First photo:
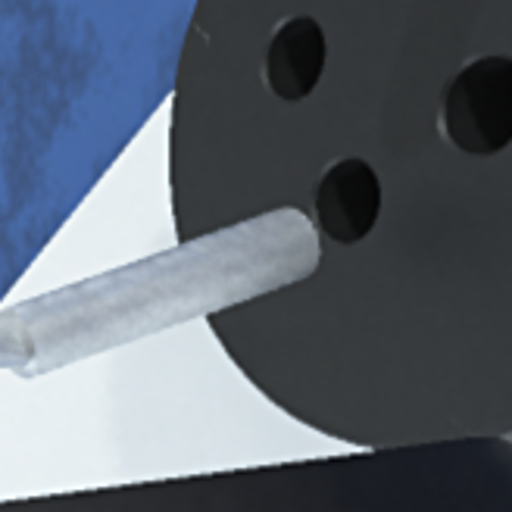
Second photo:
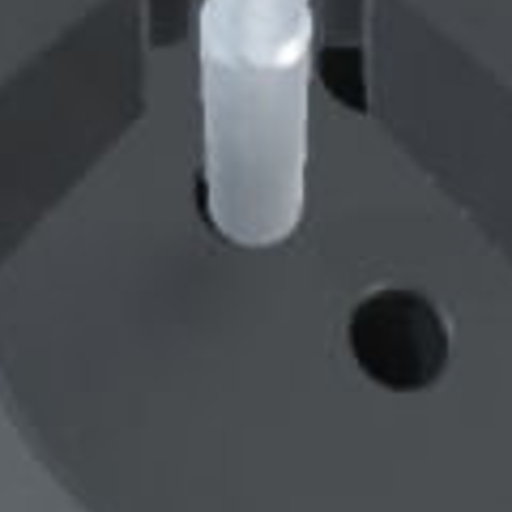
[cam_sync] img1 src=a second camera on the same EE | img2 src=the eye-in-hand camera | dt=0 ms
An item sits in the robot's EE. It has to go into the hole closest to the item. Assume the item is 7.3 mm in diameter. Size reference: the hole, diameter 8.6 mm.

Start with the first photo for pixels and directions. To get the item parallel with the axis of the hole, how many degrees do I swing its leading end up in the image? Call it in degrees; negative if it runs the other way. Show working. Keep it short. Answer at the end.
Leading end at (299, 240)
30 mm back along its center line: (33, 337)
If it were straight, that would be at (38, 259)
The difference has a component of 79.0 px down in the image
At about 10.7 px/mm, that's 79.0 / 10.7 = 7.4 mm
Its back end leans asin(7.4 / 30) = 14° that way, so its leading end points up in the image
=> -14
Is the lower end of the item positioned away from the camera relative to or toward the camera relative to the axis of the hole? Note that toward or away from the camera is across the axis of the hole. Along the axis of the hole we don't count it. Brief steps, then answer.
The first photo: leading end at (299, 240), hole at (344, 201)
The second photo: leading end at (255, 205), hole at (245, 193)
Let g be the gap along the axis, d the offset away from the first photo's camera, and s the offset downward in the first photo
s ≈ 3.7 mm
In the first photo it looks 3.9 mm out along the axis: 0.71 g + 0.71 d - 0.01 s = 3.9
In the second photo it looks 1.2 mm across the axis (right is positive): -0.83 d - 0.56 s = 1.2
Solving: g = 9.5 mm, d = -3.9 mm
=> toward
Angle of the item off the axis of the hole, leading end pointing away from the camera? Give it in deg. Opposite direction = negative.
-6
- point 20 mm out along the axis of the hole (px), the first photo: (185, 211)
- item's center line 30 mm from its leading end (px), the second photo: (255, 35)
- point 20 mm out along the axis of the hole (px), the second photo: (313, 93)
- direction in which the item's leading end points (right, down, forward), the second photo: [0.00, 0.54, 0.84]
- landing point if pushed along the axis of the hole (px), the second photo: (225, 248)
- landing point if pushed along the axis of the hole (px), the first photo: (373, 235)
